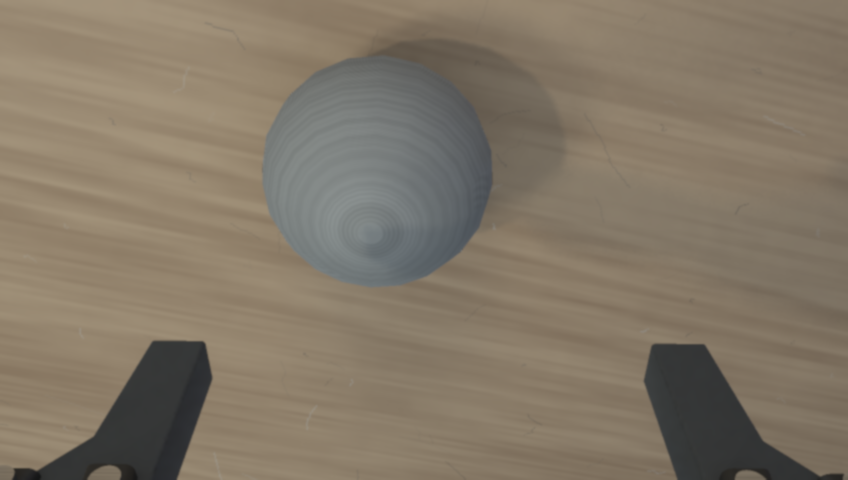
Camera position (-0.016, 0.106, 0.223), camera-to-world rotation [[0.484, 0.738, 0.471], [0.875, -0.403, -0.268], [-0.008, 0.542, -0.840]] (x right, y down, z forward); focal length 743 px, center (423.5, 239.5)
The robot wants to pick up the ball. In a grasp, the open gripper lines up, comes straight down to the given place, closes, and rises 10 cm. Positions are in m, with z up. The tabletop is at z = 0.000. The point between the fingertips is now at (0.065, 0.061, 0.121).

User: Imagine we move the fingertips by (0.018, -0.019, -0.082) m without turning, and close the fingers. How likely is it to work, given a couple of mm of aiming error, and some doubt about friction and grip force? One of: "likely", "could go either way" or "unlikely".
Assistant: could go either way
